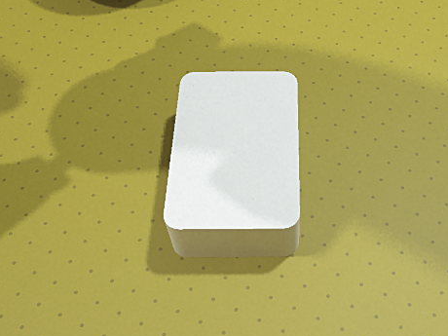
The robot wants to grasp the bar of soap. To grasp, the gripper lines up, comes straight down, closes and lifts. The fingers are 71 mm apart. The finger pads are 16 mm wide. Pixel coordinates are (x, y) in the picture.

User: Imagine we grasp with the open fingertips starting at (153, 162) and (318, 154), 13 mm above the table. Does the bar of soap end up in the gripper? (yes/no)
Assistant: yes
